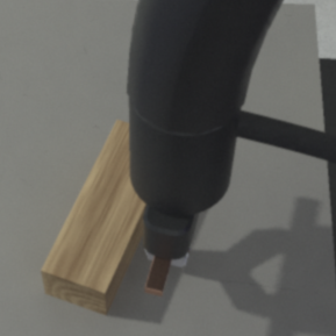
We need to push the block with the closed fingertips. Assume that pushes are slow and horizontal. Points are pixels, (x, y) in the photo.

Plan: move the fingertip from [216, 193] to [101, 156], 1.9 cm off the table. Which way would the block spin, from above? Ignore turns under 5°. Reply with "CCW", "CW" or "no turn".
CCW
